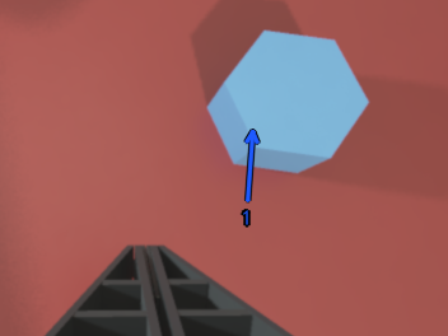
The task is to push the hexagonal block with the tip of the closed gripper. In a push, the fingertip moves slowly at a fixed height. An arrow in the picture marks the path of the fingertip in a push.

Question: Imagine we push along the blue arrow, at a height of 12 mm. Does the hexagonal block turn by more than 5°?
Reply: Yes.

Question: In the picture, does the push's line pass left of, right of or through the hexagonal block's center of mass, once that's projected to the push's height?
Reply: Left of it

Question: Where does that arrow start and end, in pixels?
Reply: From (247, 200) to (252, 131)
